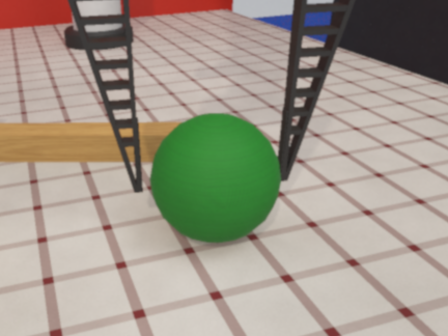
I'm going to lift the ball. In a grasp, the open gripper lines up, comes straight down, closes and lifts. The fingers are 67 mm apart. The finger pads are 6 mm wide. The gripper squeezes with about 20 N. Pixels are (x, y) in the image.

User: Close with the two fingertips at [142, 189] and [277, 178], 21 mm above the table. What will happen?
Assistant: It's held firmly, and lifts cleanly.
